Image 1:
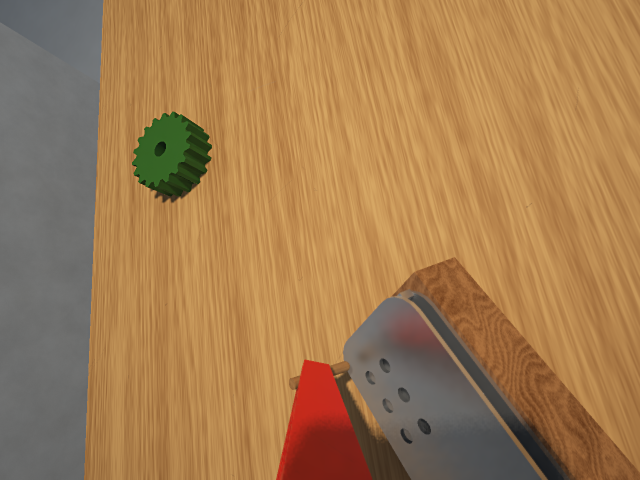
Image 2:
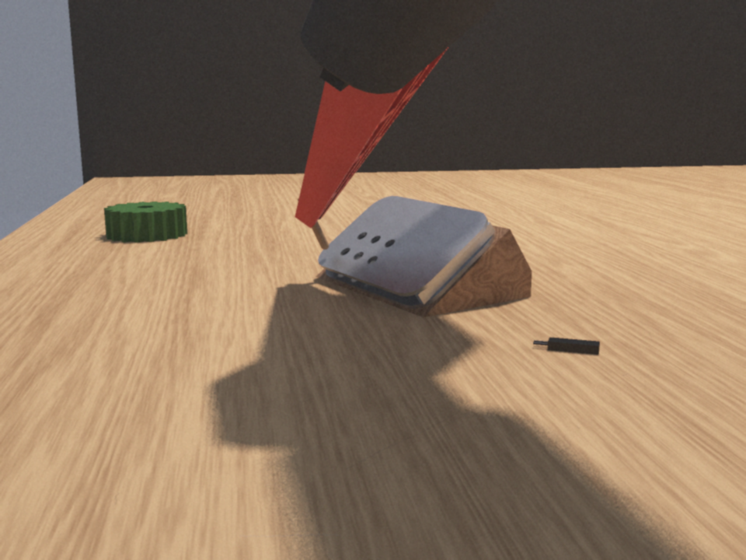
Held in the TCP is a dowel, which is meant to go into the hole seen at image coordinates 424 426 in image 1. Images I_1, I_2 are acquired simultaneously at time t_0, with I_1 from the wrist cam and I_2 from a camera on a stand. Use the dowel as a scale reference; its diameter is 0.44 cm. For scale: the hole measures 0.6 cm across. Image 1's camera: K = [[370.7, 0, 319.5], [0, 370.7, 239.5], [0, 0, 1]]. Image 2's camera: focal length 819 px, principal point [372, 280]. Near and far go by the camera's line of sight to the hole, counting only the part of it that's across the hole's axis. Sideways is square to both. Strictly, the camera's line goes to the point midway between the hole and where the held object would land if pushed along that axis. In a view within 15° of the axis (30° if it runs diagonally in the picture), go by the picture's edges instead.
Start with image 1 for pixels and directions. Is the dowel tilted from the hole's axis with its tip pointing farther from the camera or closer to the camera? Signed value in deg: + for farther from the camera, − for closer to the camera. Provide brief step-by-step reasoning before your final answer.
Tip at [348, 365]
30 mm back along its center line: [293, 383]
If it were straight, that would be at [291, 394]
The difference has a component of 5.8 px closer to the camera
At about 1.2 px/mm, that's 5.8 / 1.2 = 4.8 mm
Its rear end leans asin(4.8 / 30) = 9° that way, so its tip points farther from the camera
=> +9
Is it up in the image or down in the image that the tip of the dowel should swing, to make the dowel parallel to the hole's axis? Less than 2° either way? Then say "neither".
Up
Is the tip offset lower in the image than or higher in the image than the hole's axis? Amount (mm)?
33.8 mm higher
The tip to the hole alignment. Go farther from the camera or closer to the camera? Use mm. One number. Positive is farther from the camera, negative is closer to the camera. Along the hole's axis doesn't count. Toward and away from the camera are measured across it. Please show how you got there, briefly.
Image 1: tip at [348, 365], hole at [424, 426]
Image 2: tip at [326, 249], hole at [389, 243]
Let g be the gap along the axis, d the offset away from image 1's camera, and s the offset downward in image 1
s ≈ -33.8 mm
In image 1 it looks 11.2 mm out along the axis: 0.78 g + 0.62 d + 0.09 s = 11.2
In image 2 it looks -29.3 mm across the axis (right is positive): -0.93 d + 0.36 s = -29.3
Solving: g = 3.6 mm, d = 18.4 mm
=> -18.4
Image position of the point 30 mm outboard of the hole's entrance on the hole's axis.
[366, 471]
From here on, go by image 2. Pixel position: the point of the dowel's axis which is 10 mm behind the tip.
[318, 232]
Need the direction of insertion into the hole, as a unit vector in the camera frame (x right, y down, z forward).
[0.48, 0.72, 0.50]
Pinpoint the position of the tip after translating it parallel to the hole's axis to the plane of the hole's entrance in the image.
[330, 254]
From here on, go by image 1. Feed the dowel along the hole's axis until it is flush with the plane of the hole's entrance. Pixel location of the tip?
[354, 362]
